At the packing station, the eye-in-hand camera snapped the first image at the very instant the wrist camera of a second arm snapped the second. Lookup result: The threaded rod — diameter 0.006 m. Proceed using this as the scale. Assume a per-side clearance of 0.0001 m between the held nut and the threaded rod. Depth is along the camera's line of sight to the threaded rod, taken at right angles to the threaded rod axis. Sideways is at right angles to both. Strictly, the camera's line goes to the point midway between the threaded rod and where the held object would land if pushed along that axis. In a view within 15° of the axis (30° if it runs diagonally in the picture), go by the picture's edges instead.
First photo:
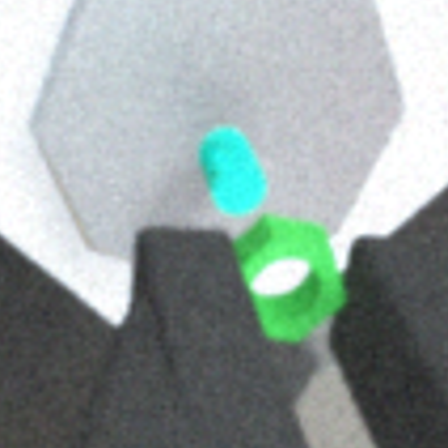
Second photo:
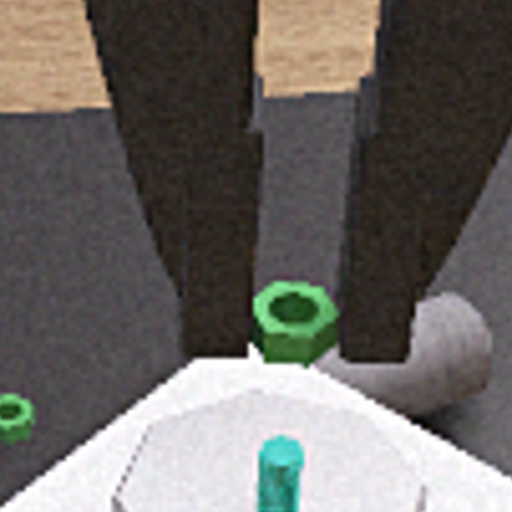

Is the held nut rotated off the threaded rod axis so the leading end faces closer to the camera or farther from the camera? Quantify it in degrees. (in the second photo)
0 degrees

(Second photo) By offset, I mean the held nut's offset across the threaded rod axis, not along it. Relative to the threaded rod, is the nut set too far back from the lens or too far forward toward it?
Too far back from the lens, 0.8 mm.

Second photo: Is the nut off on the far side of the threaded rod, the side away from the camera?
Yes
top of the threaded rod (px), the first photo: (239, 191)
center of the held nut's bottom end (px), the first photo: (275, 264)
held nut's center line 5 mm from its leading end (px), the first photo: (286, 291)
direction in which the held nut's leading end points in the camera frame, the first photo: [-0.03, -0.55, 0.83]
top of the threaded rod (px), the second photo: (282, 450)
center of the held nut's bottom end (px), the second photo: (290, 341)
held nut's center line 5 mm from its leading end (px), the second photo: (293, 309)
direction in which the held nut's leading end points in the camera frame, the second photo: [0.00, 0.68, 0.73]
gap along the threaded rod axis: 17.5 mm
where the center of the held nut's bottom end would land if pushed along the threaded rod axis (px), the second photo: (282, 446)
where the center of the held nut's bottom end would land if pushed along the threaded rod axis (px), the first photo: (241, 184)

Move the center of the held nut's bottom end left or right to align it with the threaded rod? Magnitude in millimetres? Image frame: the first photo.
left, 0.4 mm

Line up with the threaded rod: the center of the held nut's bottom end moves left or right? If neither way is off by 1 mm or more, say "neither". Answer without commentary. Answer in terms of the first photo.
neither
